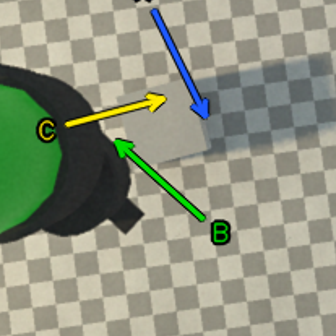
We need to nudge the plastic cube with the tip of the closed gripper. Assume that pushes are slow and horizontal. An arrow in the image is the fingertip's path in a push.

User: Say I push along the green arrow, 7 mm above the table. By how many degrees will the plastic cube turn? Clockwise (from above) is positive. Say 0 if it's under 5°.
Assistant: 35
